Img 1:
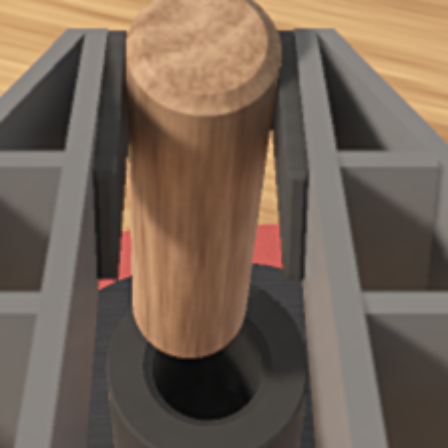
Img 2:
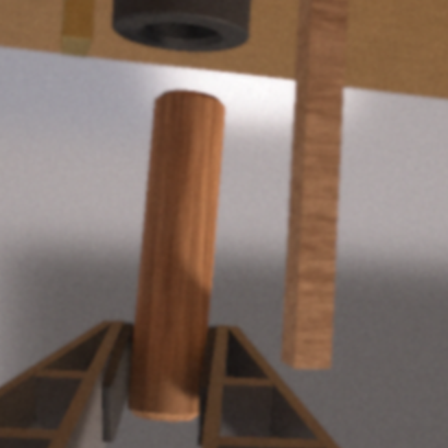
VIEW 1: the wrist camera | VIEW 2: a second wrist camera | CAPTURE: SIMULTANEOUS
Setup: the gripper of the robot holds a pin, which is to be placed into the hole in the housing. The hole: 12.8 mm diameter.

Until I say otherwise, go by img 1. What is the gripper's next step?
Tilt the pin's back end 5° further from the camera, pivoting on its tip. Move the pin 2 mm to the right and 2 mm nearer to the camera. Then slide it straight in.
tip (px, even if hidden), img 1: (189, 306)
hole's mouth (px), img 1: (207, 363)
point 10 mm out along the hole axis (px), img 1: (207, 323)
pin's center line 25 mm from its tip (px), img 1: (194, 206)
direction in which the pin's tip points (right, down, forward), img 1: [-0.03, 0.59, 0.81]
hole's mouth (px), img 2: (181, 35)
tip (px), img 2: (190, 97)
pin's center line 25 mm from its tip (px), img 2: (178, 240)
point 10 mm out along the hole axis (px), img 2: (178, 93)
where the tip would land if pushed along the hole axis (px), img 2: (193, 38)
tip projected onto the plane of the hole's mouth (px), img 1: (189, 348)

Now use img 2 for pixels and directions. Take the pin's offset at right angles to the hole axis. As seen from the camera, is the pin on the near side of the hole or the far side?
far

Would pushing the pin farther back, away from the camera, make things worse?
Yes
